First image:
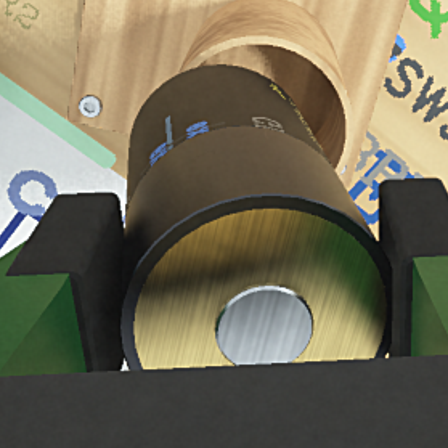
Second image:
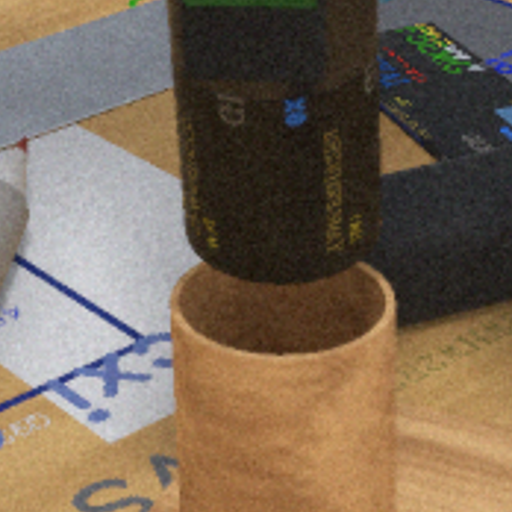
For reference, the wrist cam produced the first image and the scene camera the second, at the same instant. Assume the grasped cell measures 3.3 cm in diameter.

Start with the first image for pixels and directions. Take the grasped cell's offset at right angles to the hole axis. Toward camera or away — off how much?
1.6 mm away from the camera.

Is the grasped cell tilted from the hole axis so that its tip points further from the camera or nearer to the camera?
Further

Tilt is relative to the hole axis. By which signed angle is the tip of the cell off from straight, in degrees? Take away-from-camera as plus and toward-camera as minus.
+2°

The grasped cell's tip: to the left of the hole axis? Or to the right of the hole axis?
Left

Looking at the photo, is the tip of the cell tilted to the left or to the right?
To the left.

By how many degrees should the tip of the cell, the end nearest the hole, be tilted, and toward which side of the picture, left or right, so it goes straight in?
8° to the right
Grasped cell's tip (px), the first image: (220, 152)
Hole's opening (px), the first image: (259, 131)
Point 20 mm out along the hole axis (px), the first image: (256, 167)
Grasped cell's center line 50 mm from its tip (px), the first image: (252, 280)
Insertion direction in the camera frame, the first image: [-0.04, -0.42, 0.91]
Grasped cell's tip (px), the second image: (282, 224)
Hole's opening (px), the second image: (281, 299)
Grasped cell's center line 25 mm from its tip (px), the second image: (276, 102)
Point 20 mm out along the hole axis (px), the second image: (278, 193)
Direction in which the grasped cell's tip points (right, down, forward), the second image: [0.12, 0.86, 0.50]
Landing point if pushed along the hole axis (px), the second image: (283, 278)
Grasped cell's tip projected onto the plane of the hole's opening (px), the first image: (223, 134)

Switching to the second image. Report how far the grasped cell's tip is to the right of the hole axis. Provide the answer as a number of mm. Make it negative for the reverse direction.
0.5

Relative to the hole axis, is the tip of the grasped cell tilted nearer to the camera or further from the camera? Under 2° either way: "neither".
Further

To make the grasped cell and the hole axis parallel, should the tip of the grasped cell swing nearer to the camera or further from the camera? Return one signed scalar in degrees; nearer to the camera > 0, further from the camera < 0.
9
